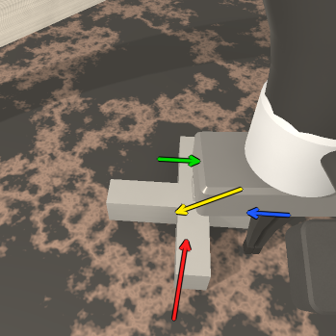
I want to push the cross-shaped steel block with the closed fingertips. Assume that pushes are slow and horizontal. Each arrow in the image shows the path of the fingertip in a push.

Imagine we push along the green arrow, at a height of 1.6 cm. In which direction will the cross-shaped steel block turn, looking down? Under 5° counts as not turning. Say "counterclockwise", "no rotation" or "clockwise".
clockwise

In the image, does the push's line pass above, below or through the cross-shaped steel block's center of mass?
Above it

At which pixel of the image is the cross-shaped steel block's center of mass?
(191, 204)

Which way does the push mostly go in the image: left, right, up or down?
right

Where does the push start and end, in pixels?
From (159, 159) to (198, 161)
